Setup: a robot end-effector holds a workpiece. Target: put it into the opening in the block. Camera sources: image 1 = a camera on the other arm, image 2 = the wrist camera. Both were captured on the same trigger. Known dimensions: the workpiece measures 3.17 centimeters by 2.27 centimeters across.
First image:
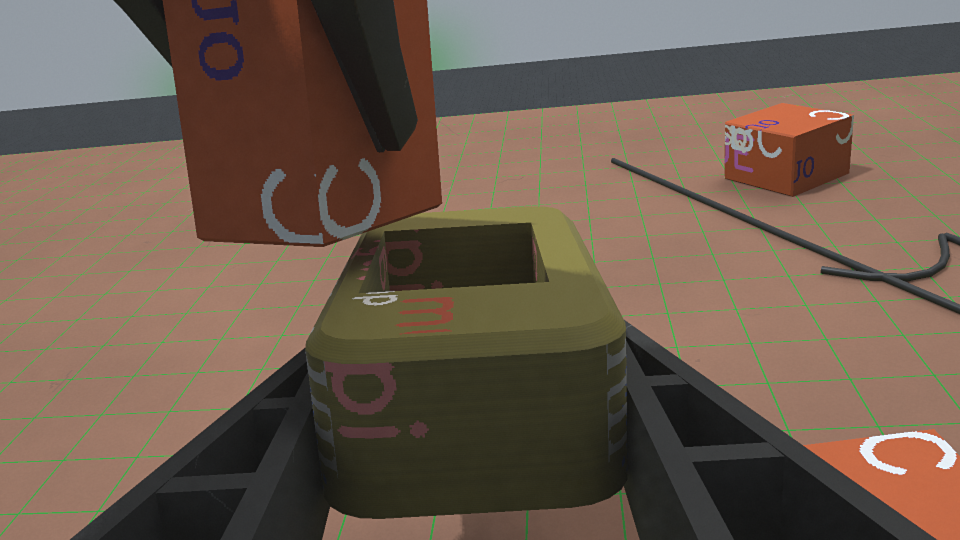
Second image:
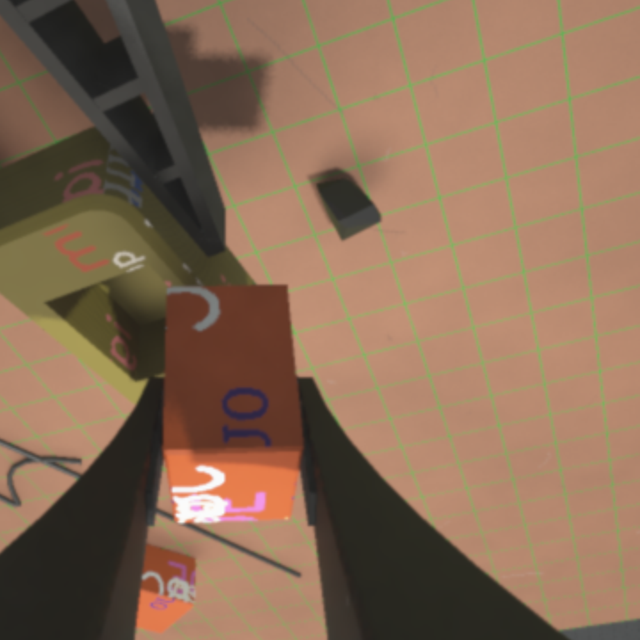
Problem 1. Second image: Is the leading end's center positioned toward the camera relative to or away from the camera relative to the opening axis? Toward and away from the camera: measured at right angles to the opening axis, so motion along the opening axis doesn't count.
toward
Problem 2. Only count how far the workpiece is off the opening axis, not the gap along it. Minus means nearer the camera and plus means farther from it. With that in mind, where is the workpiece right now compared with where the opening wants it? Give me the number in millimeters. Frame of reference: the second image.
-7.8 mm
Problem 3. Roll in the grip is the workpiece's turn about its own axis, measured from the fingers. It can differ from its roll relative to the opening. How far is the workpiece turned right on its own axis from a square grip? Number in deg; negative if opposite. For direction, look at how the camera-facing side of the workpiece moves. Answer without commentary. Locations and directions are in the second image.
0
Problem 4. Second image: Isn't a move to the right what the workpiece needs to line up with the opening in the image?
No
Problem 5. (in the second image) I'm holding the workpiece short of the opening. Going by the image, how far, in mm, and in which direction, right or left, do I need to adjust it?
18.1 mm, left
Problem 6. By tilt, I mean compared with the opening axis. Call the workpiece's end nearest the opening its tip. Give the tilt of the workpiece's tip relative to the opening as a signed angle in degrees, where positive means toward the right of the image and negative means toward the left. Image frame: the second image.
-2°
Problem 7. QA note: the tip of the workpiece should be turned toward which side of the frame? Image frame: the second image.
Right
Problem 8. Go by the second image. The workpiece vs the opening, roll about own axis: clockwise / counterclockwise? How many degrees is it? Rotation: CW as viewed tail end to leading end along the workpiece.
clockwise, 28 degrees
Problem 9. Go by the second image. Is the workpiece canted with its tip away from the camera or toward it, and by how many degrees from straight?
Tip toward the camera, 2°
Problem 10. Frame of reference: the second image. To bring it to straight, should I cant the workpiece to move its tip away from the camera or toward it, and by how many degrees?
Tip away from the camera, 2°
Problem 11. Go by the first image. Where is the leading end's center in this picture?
(328, 223)
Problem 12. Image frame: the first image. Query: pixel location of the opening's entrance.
(455, 253)
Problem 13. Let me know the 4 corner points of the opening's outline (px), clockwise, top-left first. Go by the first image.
(384, 231), (531, 222), (549, 281), (358, 293)
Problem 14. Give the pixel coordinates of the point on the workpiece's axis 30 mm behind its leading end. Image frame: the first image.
(306, 21)
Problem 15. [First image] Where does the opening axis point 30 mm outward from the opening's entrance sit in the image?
(441, 50)
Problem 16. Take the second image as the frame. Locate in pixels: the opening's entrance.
(141, 329)
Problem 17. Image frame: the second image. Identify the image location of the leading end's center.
(227, 330)
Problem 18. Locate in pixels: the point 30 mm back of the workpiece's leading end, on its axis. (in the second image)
(232, 468)
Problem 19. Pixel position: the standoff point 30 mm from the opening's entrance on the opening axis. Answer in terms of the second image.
(130, 456)
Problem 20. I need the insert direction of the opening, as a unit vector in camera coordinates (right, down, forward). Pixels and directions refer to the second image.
[-0.01, -0.77, 0.64]
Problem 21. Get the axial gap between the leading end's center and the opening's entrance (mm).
5.2 mm
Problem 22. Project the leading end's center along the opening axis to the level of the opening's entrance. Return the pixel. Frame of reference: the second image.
(227, 310)
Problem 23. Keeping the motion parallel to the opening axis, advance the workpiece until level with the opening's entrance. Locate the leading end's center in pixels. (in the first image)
(331, 255)
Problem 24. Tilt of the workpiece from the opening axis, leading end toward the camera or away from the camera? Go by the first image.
toward
